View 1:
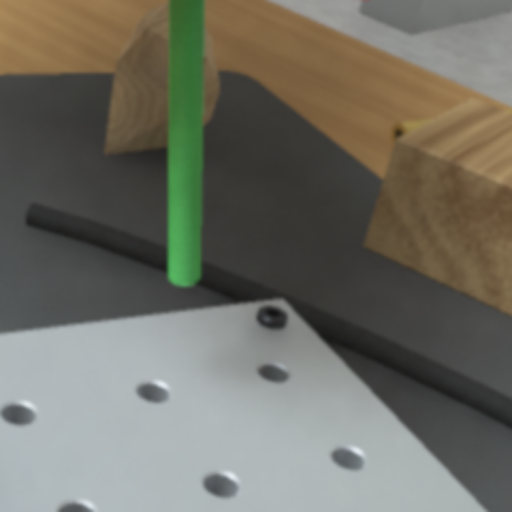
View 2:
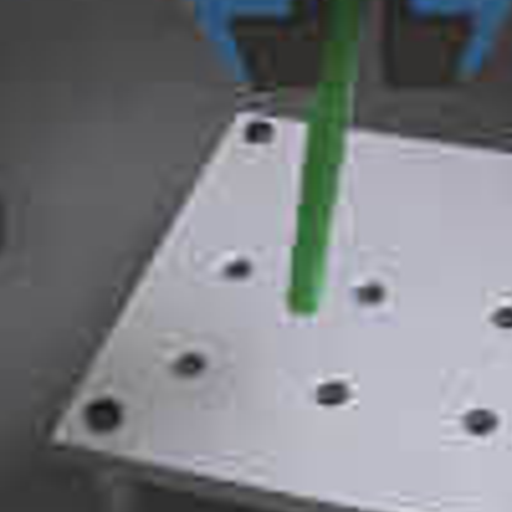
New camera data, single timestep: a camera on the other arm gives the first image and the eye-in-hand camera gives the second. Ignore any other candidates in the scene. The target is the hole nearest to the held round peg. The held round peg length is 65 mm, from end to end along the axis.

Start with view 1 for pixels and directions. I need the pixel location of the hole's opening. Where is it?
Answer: [153, 391]
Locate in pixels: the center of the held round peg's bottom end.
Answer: [184, 278]
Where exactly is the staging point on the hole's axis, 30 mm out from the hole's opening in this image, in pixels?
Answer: [192, 202]
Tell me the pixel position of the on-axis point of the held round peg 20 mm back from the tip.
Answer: [185, 141]
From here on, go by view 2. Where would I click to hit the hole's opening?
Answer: [330, 391]
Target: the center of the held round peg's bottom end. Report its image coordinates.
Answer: [303, 304]
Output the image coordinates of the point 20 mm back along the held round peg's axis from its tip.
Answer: [318, 189]
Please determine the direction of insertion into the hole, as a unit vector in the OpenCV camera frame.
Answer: [0.01, 0.78, 0.63]
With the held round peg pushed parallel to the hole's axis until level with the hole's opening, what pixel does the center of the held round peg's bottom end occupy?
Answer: [307, 399]
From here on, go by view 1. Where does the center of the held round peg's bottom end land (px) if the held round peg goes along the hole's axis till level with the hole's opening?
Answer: [162, 380]
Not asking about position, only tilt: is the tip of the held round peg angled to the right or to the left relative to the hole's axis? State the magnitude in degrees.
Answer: Right, 10°
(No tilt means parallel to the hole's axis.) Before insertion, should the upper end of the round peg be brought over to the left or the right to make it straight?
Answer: right
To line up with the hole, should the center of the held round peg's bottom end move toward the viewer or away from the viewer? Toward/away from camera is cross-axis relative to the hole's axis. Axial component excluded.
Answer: Toward
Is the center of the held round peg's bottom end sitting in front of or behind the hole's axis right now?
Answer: Behind
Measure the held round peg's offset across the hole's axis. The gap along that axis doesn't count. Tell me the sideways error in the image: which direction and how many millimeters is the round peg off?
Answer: Right, 1 mm
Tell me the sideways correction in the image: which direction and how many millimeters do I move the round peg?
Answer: Left, 1 mm
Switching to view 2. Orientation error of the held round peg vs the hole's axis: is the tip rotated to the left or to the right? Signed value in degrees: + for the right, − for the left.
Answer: -7
